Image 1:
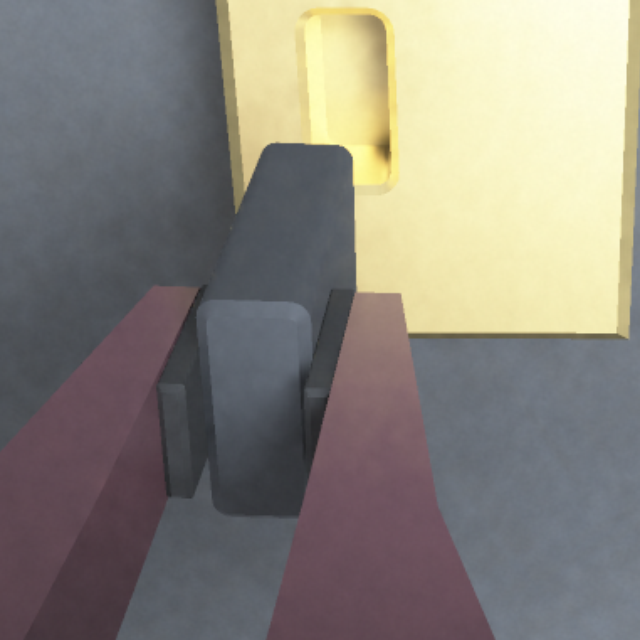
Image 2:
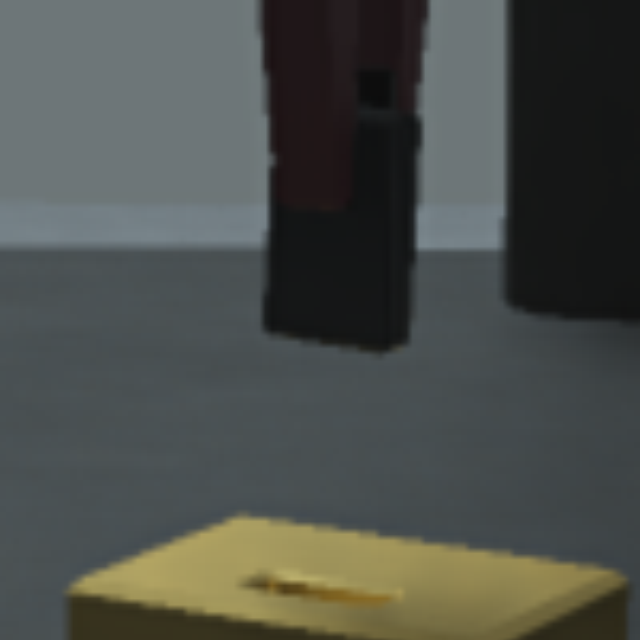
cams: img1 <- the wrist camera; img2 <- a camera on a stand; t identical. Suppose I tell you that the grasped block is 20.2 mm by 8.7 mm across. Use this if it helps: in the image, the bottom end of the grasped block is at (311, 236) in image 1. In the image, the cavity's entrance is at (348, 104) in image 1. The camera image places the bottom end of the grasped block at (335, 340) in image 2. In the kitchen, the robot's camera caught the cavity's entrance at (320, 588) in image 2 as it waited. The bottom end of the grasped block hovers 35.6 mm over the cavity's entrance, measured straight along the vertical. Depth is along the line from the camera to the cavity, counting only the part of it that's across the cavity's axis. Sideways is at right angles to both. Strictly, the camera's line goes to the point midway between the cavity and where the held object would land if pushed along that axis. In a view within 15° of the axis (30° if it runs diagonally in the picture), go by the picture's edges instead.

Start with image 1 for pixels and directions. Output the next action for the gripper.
Swing the grasped block's tail end 2.3 deg to the near side, pivoting on its leading end. Shift the grasped block 1 mm left and 2 mm to the near side. Then slide it straight in.
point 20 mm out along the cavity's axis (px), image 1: (328, 164)
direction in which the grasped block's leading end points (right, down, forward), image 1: [0.00, -0.50, 0.87]
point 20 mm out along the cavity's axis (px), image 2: (322, 449)
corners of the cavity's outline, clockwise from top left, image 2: (239, 585), (271, 571), (402, 591), (371, 605)
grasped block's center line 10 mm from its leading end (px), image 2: (339, 270)
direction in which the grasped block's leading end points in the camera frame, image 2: [-0.04, 0.99, 0.14]
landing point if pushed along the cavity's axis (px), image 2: (331, 589)
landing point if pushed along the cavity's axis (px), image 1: (349, 118)
